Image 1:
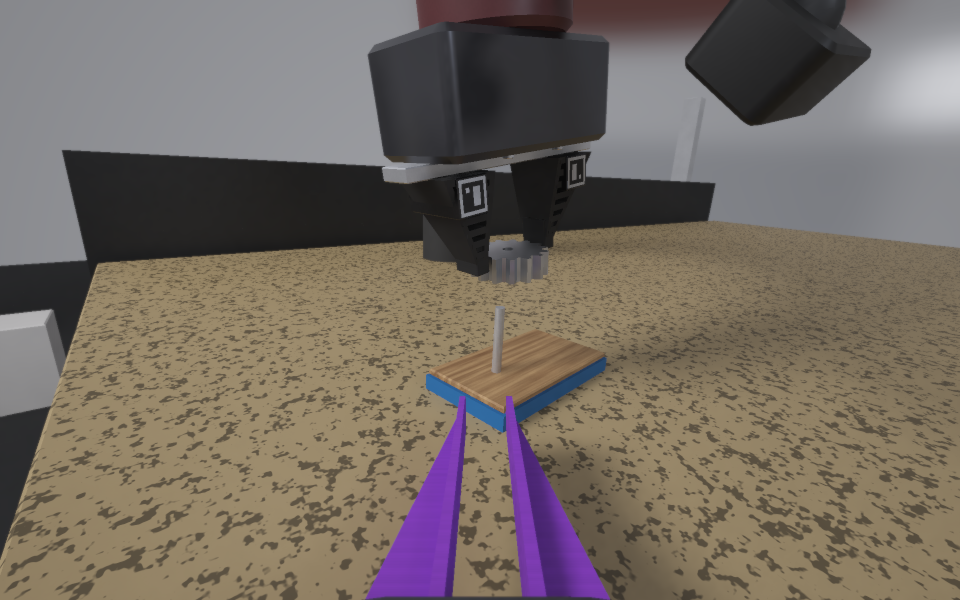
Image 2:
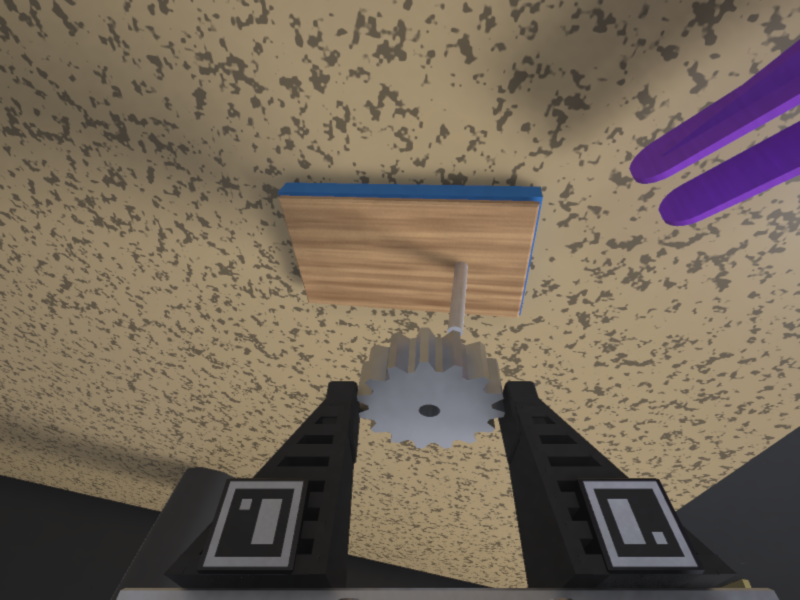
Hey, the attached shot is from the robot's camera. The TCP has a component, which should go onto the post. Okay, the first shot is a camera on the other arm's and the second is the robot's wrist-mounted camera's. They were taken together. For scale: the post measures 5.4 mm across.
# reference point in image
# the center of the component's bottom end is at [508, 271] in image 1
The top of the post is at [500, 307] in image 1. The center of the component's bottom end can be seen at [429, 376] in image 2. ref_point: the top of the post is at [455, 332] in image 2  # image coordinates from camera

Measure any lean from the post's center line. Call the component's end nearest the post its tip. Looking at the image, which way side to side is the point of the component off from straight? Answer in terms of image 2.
Left
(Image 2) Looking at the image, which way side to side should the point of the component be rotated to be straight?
Right
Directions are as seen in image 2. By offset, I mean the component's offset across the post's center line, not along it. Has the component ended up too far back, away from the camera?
Yes
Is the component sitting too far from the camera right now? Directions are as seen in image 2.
Yes
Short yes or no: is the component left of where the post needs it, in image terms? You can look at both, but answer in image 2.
Yes
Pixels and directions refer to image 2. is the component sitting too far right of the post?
no
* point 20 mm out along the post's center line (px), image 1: [502, 271]
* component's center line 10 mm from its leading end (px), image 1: [508, 253]
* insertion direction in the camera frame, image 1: [-0.05, 0.96, 0.29]
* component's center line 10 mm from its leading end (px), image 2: [429, 403]
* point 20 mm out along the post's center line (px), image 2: [450, 378]
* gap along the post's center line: 18.8 mm
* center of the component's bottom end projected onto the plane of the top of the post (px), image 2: [435, 333]
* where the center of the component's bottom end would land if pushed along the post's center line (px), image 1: [506, 304]
